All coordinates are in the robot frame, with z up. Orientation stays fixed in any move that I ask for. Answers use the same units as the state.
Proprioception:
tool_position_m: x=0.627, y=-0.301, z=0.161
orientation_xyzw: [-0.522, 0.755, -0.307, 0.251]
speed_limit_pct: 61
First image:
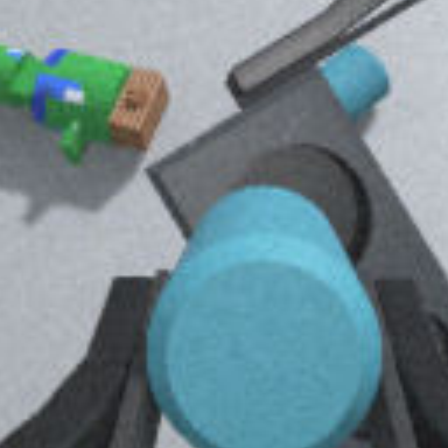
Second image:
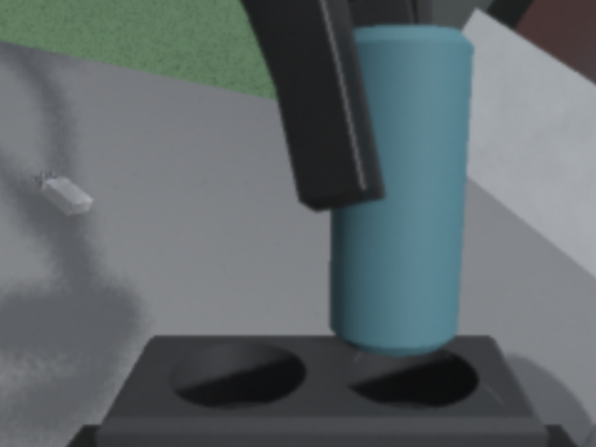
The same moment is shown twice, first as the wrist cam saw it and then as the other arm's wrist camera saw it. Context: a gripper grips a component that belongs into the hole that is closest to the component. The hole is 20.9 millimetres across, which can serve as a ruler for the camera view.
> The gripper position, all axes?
x=0.627, y=-0.301, z=0.161
